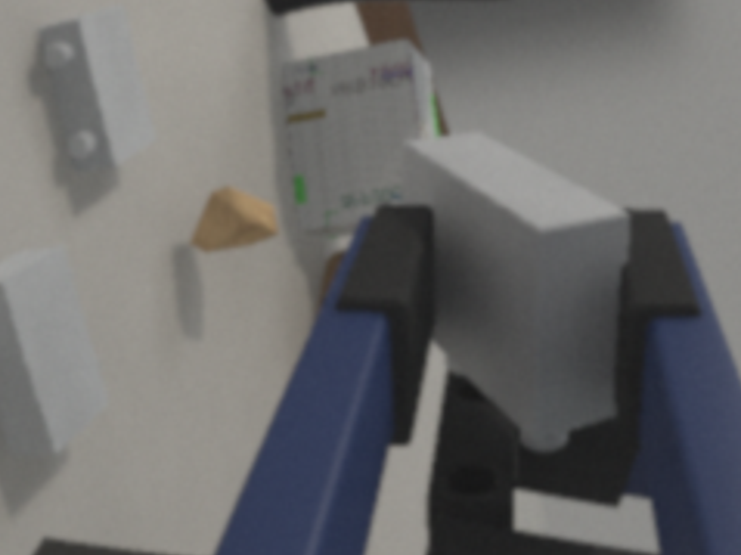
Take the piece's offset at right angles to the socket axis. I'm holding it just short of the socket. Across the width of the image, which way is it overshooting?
To the right.
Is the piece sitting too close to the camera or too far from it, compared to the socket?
Too far
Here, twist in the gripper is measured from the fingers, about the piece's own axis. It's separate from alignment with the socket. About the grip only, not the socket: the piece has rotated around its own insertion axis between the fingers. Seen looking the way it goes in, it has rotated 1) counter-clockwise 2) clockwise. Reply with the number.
1
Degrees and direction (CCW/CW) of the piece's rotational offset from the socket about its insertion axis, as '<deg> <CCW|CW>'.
30 CCW
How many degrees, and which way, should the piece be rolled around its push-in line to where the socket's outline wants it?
30° clockwise.
